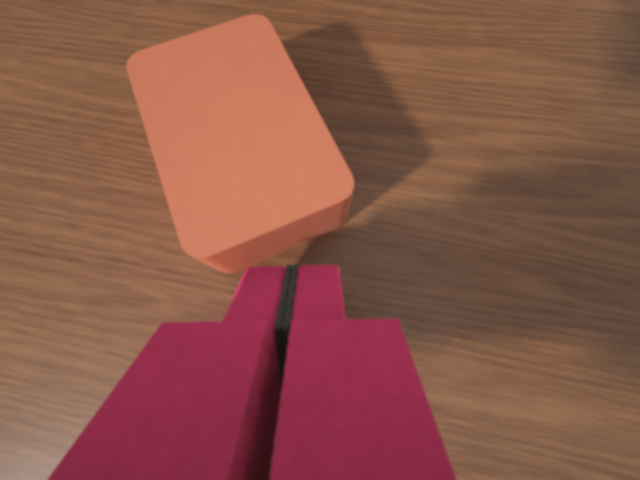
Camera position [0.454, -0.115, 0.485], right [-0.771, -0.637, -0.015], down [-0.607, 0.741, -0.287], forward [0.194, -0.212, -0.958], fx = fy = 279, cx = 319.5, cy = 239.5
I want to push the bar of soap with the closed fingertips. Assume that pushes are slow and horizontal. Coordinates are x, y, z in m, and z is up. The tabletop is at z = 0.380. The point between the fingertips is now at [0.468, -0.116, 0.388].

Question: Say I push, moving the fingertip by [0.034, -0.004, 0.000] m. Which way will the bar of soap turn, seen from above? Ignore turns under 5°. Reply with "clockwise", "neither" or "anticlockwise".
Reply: clockwise

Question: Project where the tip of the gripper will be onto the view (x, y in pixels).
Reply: [231, 225]

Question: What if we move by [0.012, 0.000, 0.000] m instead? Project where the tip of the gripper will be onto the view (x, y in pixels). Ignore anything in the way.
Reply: [269, 272]

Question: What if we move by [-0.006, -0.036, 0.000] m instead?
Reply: [372, 226]
